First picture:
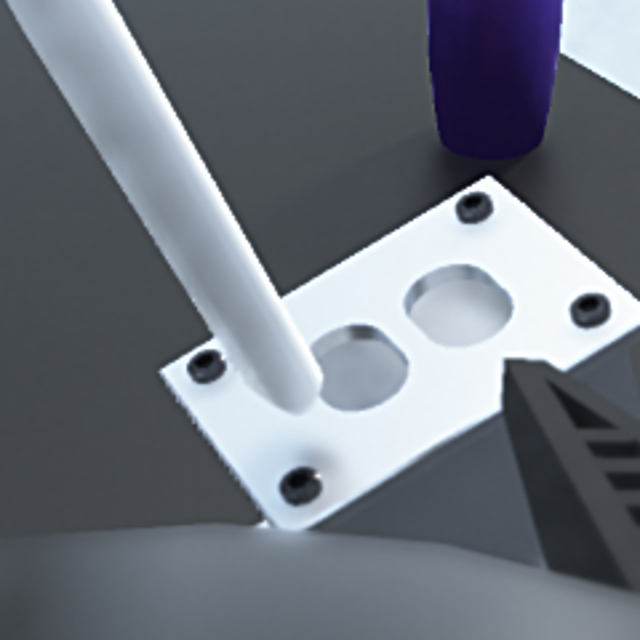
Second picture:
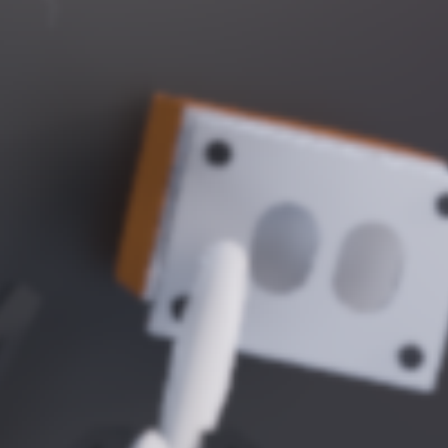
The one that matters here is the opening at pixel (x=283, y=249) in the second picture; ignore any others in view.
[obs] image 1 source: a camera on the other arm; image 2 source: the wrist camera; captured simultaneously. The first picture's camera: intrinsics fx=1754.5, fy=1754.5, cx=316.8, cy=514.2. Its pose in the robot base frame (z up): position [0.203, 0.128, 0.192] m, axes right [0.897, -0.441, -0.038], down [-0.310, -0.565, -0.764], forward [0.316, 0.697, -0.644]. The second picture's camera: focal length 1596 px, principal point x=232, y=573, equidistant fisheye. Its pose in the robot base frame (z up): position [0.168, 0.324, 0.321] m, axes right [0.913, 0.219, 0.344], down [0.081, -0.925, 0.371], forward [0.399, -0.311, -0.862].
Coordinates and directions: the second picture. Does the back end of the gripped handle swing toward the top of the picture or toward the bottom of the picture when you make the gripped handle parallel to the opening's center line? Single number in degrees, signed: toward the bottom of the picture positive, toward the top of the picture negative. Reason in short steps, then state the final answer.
Leading end at x=225, y=271
50 mm back along its center line: x=206, y=342
If it were straight, that would be at x=246, y=323
The difference has a component of 19.7 px toward the bottom of the picture
At about 6.81 px/mm, that's 19.7 / 6.81 = 2.9 mm
Its back end leans asin(2.9 / 50) = 3° that way, so its leading end points toward the top of the picture
=> -3

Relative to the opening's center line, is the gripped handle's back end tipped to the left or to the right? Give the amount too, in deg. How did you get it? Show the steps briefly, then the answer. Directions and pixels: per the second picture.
Leading end at x=225, y=271
50 mm back along its center line: x=206, y=342
If it were straight, that would be at x=246, y=323
The difference has a component of 40.0 px to the left
At about 6.95 px/mm, that's 40.0 / 6.95 = 5.8 mm
Its back end leans asin(5.8 / 50) = 7° that way, so its leading end points to the right
=> left, 7°

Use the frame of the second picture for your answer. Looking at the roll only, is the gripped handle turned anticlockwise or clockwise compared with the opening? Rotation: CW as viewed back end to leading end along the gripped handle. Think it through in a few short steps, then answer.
Across its leading end, its midline runs from x=213, y=270 to x=237, y=271
Matched to the opening, that would run from x=213, y=268 to x=237, y=274
So it's rolled about 11° anticlockwise
=> anticlockwise

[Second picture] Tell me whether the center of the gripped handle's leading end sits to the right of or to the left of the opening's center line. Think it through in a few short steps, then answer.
Leading end at x=225, y=271, opening at x=283, y=249
Gap along the axis ≈ 5.8 mm
Pushed straight in, it lands at x=223, y=266
Its miss has a component of 60.2 px to the left
Scale that way ≈ 5.62 px/mm
Offset = 60.2 / 5.62 = 10.7 mm
=> left

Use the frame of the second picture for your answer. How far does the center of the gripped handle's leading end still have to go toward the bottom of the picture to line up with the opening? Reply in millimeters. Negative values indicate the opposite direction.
-3.0

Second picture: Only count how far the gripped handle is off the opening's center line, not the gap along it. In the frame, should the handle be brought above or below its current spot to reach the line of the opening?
Above
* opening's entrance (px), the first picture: x=354, y=366
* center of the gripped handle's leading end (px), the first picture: x=293, y=396
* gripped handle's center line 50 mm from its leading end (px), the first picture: x=117, y=101
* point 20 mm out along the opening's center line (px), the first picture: x=307, y=249
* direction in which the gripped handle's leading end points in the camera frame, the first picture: [0.34, 0.54, 0.77]
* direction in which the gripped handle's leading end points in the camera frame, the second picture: [0.05, -0.39, 0.92]
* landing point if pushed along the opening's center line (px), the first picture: x=307, y=428

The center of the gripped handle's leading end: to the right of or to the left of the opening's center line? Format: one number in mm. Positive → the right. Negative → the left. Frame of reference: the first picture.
-8.5

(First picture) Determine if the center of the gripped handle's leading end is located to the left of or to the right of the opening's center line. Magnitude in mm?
left, 8.5 mm

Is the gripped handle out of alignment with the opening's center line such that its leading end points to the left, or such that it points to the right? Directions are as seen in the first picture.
right

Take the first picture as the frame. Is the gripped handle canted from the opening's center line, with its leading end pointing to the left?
no
